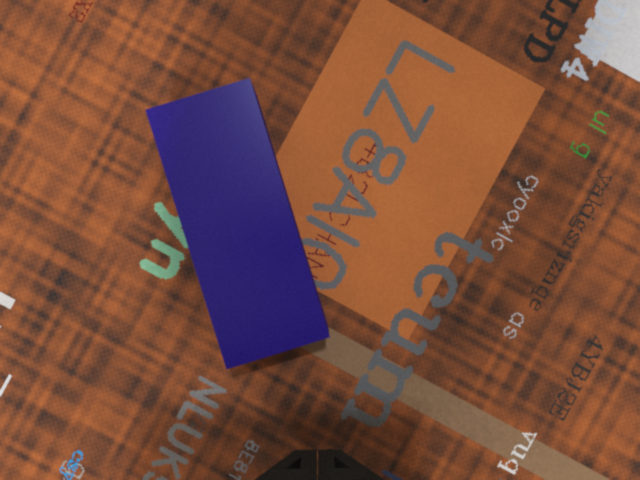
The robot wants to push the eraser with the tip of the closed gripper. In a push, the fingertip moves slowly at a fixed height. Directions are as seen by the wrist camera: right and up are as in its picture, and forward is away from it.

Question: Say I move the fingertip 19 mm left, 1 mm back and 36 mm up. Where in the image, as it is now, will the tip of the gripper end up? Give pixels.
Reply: (228, 303)

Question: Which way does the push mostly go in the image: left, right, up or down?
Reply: up

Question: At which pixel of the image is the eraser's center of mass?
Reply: (242, 224)

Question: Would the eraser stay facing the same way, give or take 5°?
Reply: No

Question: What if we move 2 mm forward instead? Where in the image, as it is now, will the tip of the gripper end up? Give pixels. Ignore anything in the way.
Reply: (319, 466)

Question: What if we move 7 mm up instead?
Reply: (317, 438)

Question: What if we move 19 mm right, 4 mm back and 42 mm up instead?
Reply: (409, 279)
